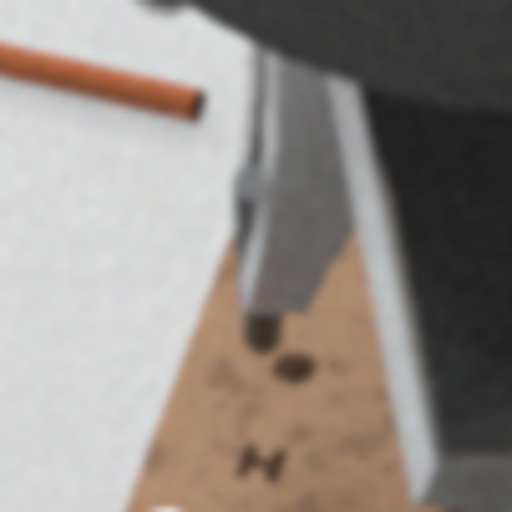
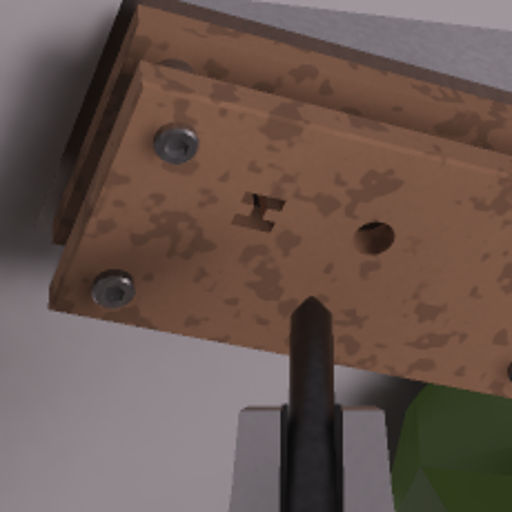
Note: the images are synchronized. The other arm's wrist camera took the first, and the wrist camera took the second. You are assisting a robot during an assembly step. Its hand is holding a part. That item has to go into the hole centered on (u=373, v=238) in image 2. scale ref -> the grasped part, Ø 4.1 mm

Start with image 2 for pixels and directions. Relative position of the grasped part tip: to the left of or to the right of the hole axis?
Left
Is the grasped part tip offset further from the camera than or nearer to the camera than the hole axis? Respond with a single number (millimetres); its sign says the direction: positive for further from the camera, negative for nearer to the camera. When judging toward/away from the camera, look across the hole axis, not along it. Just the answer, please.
-5
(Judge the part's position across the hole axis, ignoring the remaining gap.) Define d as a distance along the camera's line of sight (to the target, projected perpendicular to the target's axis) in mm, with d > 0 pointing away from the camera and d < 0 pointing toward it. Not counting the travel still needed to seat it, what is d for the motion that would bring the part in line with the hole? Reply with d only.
5
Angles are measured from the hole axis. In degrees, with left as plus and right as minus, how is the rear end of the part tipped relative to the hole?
+7.9°
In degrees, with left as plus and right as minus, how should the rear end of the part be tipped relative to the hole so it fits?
-7.9°
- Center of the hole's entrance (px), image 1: (294, 367)
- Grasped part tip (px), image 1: (263, 351)
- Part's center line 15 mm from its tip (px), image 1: (258, 258)
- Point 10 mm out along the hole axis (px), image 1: (289, 300)
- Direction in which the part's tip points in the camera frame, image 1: [0.10, 0.56, 0.82]
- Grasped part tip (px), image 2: (311, 301)
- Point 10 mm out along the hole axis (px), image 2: (391, 305)
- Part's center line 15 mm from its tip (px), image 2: (311, 425)
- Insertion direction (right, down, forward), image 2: [-0.14, -0.50, 0.86]
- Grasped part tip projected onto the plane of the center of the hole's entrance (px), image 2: (295, 219)
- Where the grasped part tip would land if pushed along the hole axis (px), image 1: (270, 432)
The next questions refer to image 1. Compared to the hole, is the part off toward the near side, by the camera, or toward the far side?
Toward the near side, 9 mm.
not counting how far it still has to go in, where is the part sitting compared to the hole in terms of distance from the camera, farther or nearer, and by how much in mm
nearer, 9 mm
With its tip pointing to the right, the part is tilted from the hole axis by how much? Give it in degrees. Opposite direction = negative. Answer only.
-0.9
